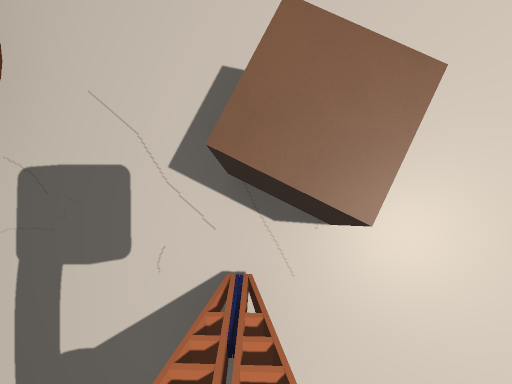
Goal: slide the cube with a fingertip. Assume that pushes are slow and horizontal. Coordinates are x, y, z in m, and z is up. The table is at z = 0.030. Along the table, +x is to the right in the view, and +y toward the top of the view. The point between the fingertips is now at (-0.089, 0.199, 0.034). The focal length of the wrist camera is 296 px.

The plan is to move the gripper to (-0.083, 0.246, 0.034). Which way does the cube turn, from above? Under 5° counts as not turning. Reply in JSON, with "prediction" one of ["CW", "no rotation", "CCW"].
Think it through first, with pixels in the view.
The push goes from (240, 280) to (255, 167).
In the view, it goes mostly up.
The center of mass is at (312, 131). Projected to the push's height, it's at (304, 146).
The push's line passes left of the center of mass.
Pushing up, left of the center of mass, turns it clockwise.
Answer: {"prediction": "CW"}
